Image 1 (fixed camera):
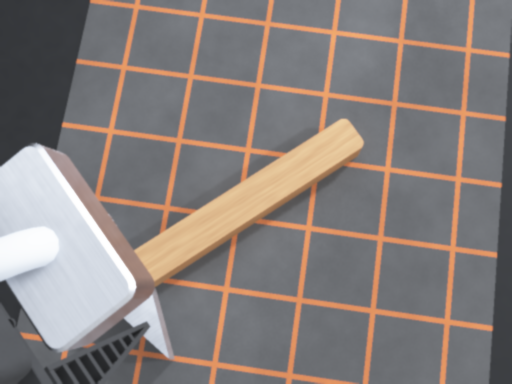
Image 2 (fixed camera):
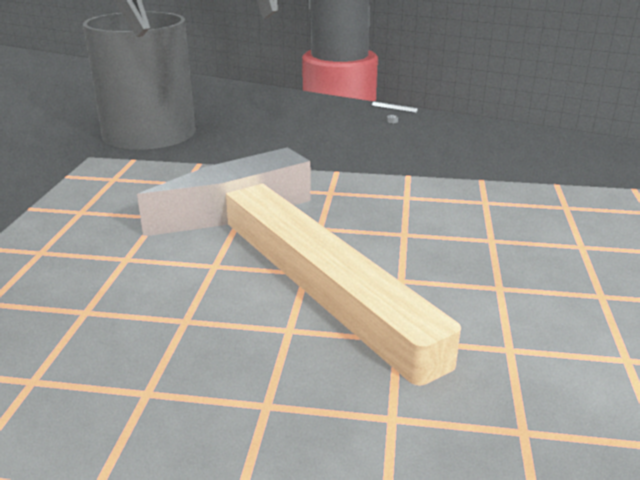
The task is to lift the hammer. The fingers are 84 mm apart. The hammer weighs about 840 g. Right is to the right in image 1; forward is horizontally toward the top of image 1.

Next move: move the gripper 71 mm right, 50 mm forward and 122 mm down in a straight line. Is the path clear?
Yes.
